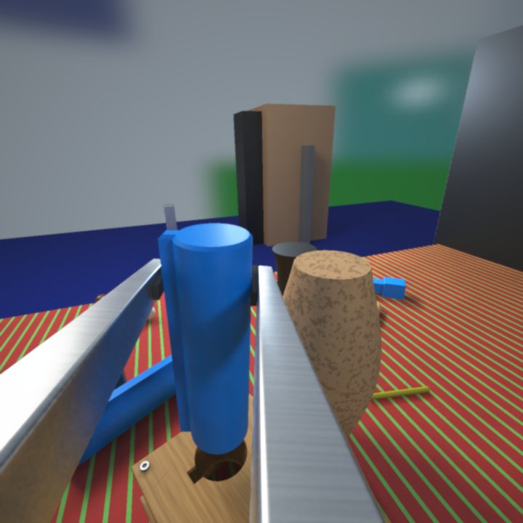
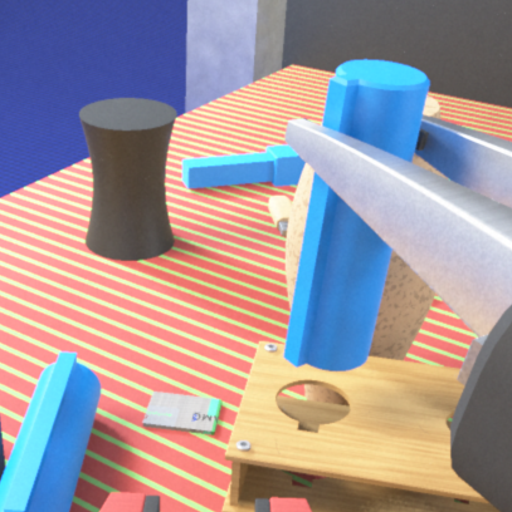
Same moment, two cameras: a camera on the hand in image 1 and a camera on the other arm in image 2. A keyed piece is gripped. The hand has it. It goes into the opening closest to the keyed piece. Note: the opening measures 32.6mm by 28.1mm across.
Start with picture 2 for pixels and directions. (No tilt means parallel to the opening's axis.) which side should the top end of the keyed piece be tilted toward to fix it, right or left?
left

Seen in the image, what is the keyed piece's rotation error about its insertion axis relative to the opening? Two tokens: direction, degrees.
clockwise 42

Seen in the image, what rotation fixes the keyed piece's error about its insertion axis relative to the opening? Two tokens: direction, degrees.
anticlockwise 42

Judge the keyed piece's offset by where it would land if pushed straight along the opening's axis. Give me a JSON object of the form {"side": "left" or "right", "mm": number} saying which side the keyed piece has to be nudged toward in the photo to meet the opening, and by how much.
{"side": "left", "mm": 3}

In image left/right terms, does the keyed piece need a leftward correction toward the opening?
Yes

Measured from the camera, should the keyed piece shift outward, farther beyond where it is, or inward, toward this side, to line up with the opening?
Outward

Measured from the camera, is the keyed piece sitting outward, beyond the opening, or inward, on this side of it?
Inward

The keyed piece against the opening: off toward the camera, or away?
toward the camera
